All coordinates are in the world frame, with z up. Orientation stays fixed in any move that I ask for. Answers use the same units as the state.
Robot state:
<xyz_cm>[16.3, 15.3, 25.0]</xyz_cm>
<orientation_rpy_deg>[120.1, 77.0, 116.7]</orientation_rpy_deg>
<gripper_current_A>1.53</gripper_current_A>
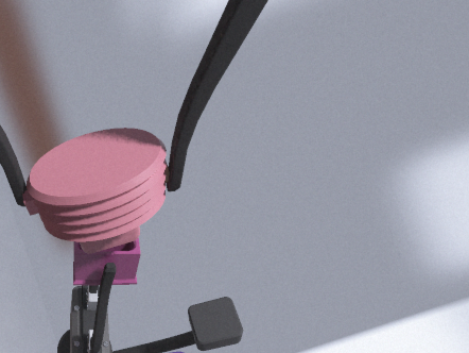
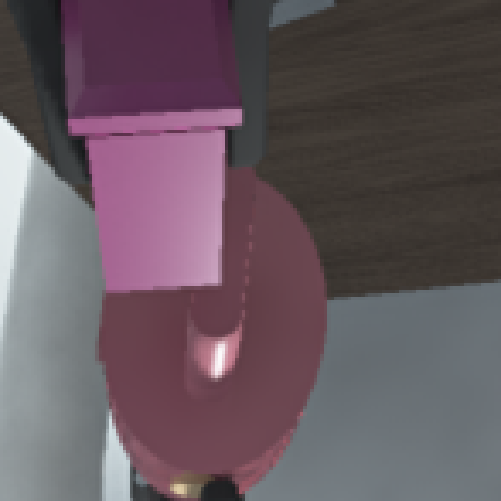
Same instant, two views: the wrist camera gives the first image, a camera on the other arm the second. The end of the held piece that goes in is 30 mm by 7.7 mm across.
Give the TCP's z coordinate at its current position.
25.0 cm
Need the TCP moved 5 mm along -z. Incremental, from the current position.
[0.0, 0.0, -0.5]
